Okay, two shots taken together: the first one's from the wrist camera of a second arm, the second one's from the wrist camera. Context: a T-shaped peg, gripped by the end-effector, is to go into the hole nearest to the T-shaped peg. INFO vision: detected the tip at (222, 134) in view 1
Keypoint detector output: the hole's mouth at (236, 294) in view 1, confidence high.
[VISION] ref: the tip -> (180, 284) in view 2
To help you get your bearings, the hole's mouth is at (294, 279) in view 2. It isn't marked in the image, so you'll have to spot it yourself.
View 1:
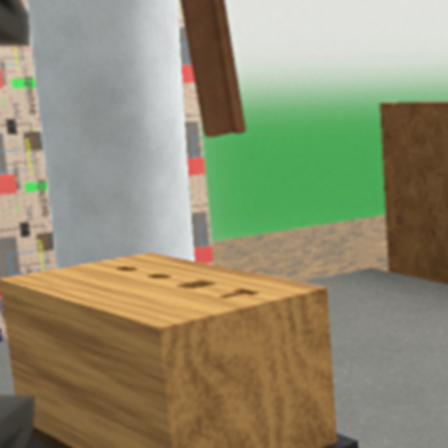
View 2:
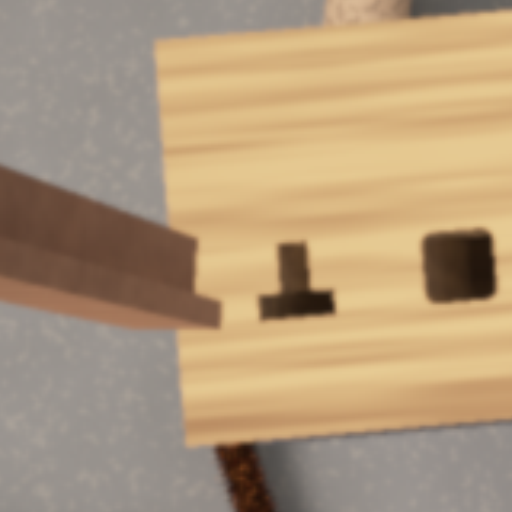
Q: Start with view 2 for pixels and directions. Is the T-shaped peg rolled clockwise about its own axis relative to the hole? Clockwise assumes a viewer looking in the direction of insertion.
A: Yes
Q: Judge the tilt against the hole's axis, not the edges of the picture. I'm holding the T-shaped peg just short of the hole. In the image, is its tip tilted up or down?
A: Down
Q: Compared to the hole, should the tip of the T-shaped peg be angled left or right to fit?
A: Left.
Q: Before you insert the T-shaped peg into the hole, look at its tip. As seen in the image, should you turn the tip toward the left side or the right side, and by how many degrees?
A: The left side, 3.7 degrees
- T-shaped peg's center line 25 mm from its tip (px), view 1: (204, 26)
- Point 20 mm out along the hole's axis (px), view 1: (229, 213)
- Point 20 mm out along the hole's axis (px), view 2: (242, 281)
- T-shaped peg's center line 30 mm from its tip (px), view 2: (19, 236)
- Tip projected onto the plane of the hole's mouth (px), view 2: (294, 280)
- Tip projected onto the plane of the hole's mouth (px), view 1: (236, 294)
